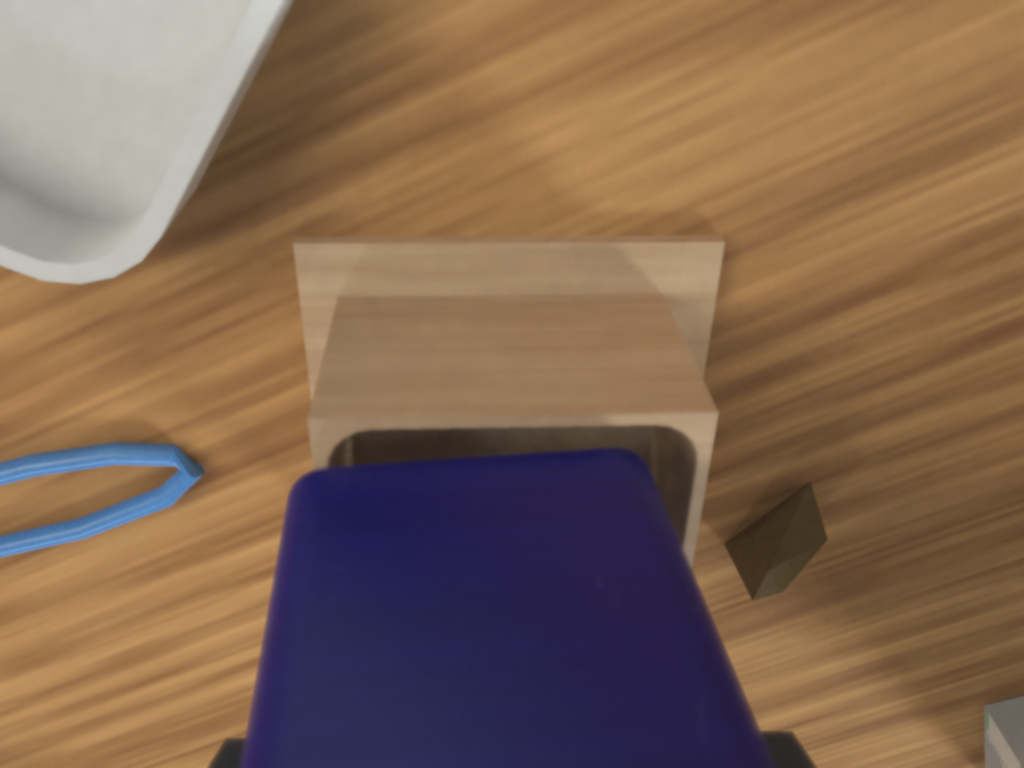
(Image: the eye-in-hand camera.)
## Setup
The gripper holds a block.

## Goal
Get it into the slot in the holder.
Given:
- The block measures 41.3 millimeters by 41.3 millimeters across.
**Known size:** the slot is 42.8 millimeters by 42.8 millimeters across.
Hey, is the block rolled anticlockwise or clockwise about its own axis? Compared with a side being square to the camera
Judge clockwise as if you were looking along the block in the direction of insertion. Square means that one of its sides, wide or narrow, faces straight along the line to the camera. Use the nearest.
clockwise
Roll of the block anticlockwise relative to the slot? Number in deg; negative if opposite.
1.4
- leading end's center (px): (476, 595)
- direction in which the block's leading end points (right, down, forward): [-0.11, -0.50, 0.86]
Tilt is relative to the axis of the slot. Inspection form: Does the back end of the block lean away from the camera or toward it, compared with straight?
The back end leans 1.5° toward the camera.
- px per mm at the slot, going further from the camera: 5.9
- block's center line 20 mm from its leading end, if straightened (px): (480, 736)
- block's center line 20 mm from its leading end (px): (491, 731)
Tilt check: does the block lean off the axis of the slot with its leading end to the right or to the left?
left
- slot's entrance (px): (511, 568)
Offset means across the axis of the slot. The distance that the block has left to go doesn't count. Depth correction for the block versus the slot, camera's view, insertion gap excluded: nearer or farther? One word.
nearer
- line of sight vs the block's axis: 43.7°
